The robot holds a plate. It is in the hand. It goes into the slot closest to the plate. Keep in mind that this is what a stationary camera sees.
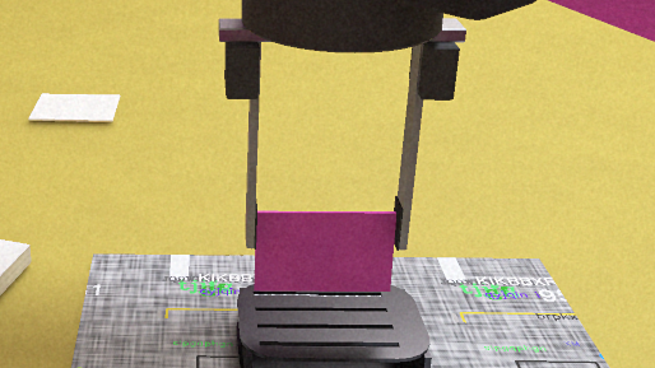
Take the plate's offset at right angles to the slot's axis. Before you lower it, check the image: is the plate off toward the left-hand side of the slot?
Yes
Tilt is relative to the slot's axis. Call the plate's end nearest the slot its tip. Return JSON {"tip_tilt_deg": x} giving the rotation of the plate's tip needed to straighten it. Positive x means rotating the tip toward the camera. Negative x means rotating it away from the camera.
{"tip_tilt_deg": -4}
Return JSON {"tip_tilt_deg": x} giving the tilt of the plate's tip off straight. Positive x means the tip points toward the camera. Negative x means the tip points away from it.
{"tip_tilt_deg": 4}
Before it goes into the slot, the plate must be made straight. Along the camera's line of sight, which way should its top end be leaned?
Toward the camera
